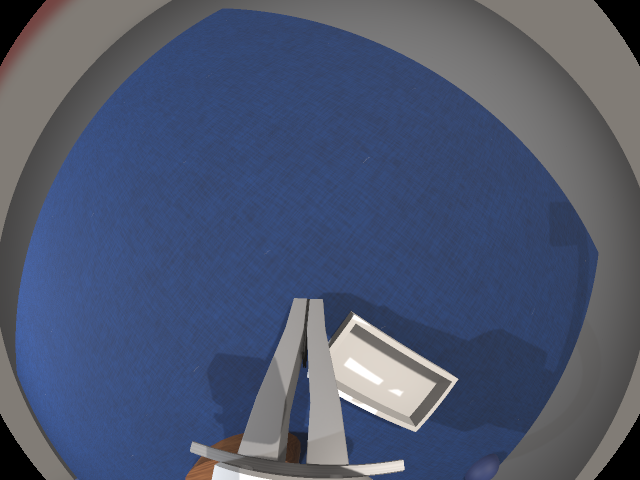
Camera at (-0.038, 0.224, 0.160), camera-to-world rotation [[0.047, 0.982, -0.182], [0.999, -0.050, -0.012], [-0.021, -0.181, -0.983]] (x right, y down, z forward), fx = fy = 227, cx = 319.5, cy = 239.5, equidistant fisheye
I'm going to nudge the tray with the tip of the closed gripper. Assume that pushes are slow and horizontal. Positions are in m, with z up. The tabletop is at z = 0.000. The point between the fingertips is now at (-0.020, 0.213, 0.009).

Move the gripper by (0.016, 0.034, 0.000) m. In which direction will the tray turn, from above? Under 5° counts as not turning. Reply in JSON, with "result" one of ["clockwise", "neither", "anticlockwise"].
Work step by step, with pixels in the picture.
The push goes from (308, 309) to (360, 329).
In the picture, it goes mostly right.
The center of mass is at (385, 376).
The push's line passes above the center of mass.
Pushing right, above the center of mass, turns it clockwise.
Answer: {"result": "clockwise"}
